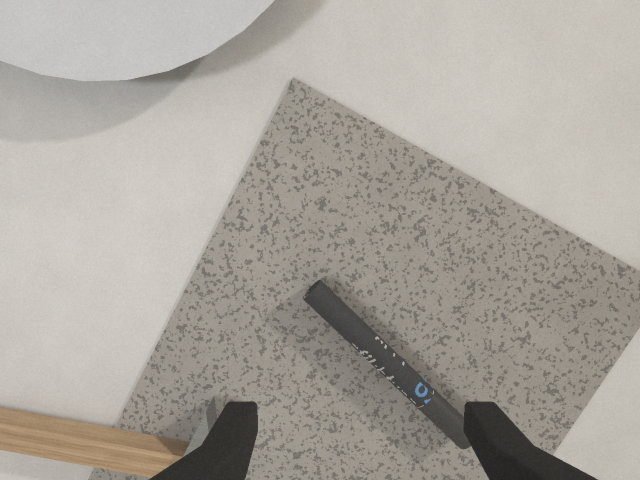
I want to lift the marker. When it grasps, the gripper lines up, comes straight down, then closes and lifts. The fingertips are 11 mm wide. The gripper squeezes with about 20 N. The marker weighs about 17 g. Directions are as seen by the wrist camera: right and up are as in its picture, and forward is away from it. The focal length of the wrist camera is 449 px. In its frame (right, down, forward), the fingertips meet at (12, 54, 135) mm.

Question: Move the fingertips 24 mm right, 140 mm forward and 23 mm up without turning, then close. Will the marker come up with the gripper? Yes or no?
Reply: No
